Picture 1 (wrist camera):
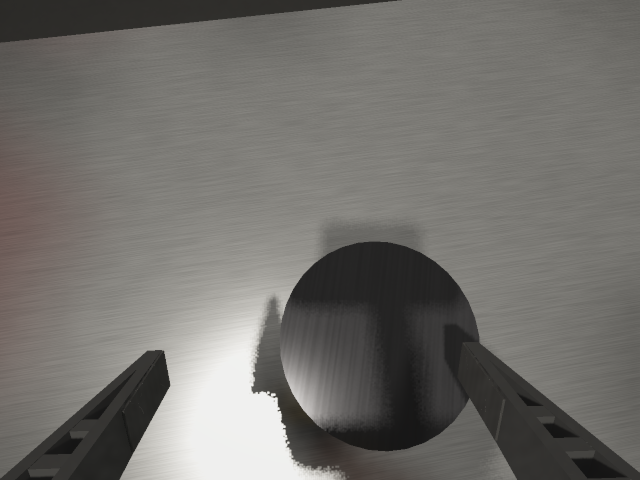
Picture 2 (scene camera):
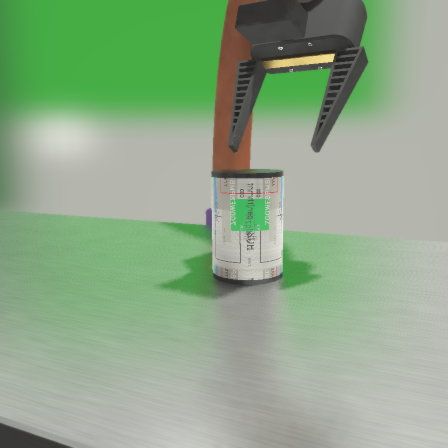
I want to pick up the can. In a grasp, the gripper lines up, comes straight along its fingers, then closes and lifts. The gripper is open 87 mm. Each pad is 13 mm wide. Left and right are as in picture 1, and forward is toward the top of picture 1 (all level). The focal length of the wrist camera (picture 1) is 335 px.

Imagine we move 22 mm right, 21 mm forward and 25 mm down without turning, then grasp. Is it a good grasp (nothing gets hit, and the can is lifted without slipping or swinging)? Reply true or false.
true

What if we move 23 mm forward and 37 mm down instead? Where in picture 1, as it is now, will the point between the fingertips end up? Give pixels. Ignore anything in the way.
(315, 299)

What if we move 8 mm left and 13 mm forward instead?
(288, 320)
